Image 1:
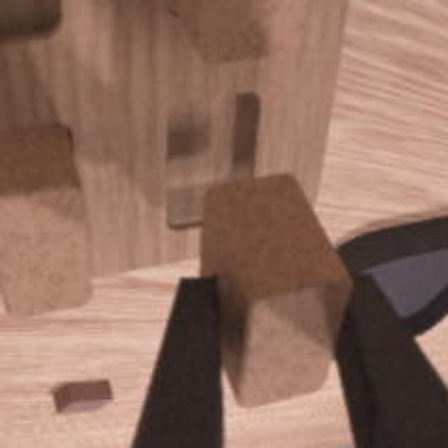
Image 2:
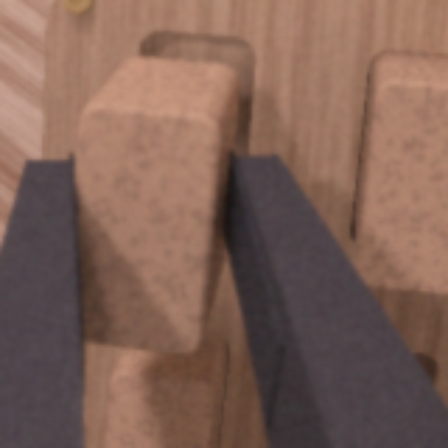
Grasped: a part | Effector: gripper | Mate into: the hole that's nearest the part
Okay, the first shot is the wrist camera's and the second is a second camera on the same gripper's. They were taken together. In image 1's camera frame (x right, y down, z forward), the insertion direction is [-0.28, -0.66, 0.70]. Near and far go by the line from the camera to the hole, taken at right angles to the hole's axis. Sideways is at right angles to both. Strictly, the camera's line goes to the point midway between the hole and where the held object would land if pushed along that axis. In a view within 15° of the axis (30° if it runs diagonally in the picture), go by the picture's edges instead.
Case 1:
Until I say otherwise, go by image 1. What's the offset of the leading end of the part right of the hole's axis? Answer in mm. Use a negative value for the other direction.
0
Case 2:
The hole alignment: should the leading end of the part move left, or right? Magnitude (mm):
0 mm
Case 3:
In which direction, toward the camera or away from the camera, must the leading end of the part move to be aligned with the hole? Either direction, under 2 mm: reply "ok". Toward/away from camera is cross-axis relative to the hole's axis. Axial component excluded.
ok
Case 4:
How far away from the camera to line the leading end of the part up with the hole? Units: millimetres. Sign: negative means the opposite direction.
-1
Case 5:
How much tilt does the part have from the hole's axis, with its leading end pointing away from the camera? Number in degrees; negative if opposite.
0
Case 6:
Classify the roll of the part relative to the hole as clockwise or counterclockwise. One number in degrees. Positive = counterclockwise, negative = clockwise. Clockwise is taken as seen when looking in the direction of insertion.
0
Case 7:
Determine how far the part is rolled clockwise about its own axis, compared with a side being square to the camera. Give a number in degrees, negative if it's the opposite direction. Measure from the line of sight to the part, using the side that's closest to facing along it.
20
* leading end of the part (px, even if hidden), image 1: (243, 241)
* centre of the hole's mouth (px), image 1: (211, 165)
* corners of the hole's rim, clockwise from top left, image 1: (166, 104), (262, 89), (249, 217), (165, 233)
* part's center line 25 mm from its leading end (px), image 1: (290, 346)
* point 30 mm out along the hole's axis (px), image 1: (261, 274)
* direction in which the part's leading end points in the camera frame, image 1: [-0.28, -0.66, 0.70]
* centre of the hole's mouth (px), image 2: (192, 136)
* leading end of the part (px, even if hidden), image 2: (173, 168)
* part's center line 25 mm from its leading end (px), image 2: (143, 233)
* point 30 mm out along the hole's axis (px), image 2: (162, 200)
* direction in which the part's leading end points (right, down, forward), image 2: [0.27, -0.21, 0.94]
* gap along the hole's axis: 20 mm
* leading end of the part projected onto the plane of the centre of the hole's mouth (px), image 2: (192, 128)
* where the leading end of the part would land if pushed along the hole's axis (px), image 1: (211, 171)
